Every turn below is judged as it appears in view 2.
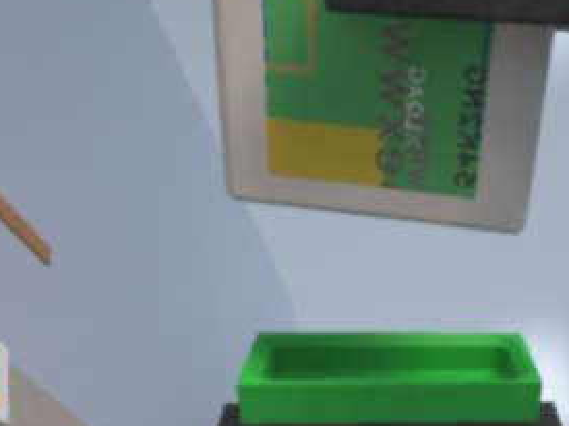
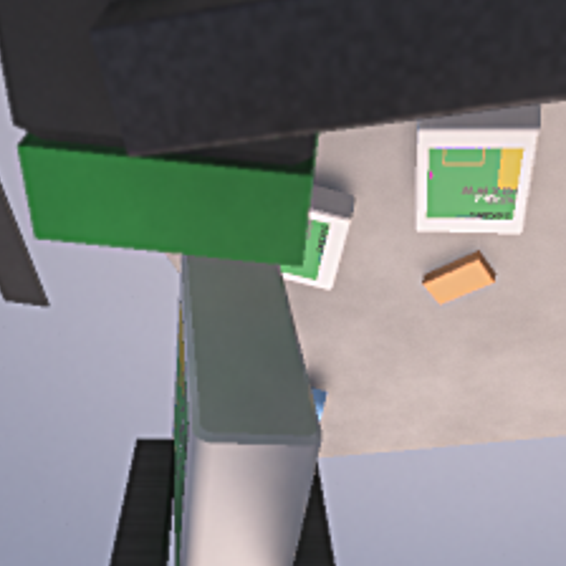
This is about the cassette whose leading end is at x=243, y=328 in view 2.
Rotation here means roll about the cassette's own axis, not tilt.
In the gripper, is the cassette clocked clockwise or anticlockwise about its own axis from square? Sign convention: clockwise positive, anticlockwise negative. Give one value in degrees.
-5
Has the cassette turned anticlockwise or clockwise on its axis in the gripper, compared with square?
anticlockwise
